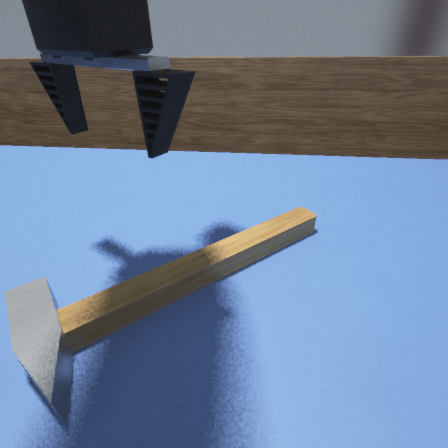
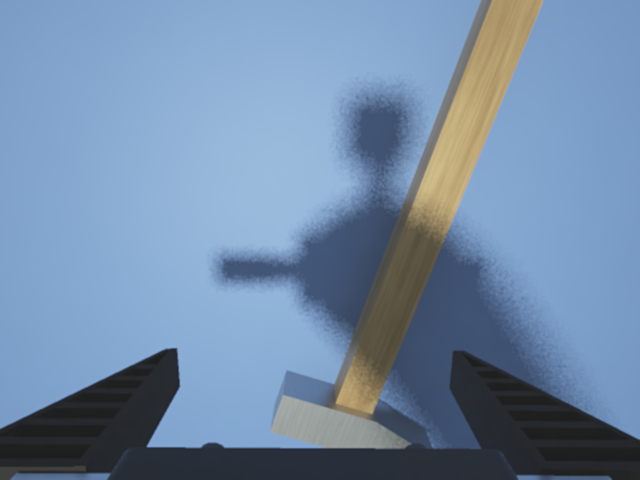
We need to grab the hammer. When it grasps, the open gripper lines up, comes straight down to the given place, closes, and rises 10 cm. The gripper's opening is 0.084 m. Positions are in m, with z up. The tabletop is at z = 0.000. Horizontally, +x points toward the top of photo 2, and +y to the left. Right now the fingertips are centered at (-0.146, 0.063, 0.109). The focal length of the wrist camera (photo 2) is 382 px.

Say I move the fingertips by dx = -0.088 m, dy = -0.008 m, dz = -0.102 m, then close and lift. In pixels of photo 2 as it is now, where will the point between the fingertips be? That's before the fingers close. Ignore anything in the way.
(329, 406)

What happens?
It's held firmly, and lifts cleanly.

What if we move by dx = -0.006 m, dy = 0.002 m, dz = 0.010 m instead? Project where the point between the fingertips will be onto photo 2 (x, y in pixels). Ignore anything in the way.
(310, 405)

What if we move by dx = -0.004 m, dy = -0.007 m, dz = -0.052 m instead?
(331, 312)

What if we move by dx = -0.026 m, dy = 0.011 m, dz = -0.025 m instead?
(288, 393)

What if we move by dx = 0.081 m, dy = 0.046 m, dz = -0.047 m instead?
(194, 111)

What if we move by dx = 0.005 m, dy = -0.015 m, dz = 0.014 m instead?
(369, 380)
